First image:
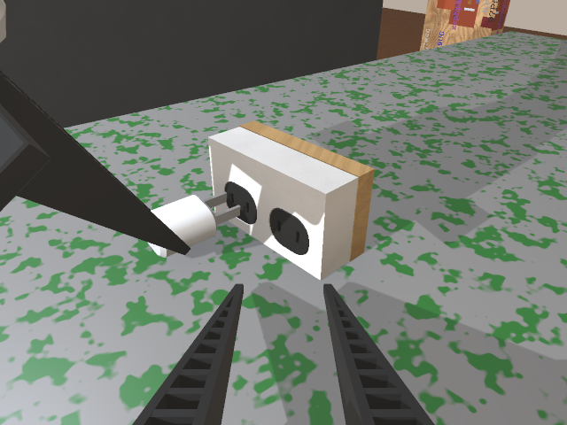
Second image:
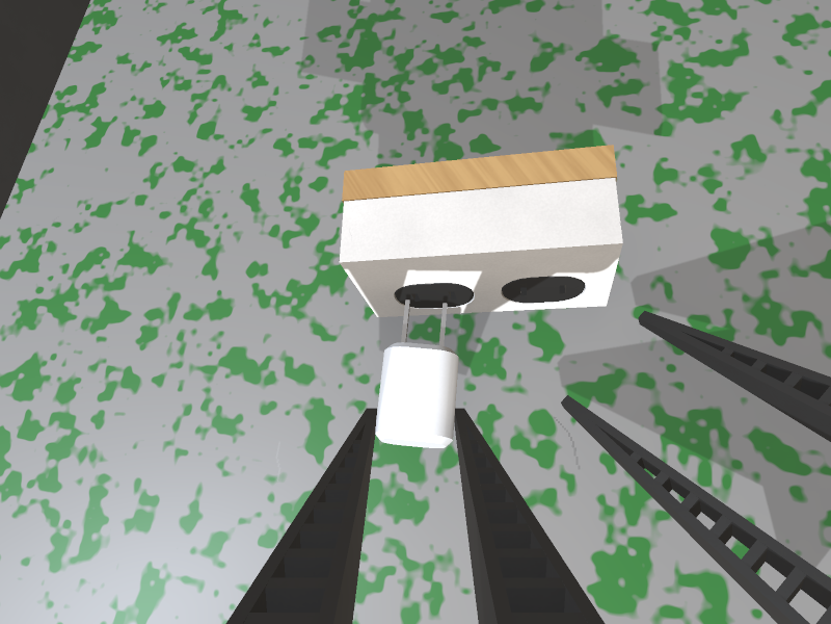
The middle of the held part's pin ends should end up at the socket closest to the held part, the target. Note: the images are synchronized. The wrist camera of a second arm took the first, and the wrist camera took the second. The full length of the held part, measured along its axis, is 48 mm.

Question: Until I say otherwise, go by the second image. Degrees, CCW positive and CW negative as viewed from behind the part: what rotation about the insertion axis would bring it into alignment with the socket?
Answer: 11°
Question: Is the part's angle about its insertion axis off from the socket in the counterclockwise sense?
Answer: No.
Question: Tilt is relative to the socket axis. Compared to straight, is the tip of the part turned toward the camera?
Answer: Yes
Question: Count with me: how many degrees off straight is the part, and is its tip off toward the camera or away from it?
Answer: 2 degrees, toward the camera.
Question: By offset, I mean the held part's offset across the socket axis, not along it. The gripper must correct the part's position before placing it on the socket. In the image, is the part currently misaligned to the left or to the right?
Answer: To the left
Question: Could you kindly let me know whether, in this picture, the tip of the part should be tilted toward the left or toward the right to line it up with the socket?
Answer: The tip should be tilted toward the left.
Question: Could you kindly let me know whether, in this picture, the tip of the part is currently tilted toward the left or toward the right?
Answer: The tip is tilted toward the right.
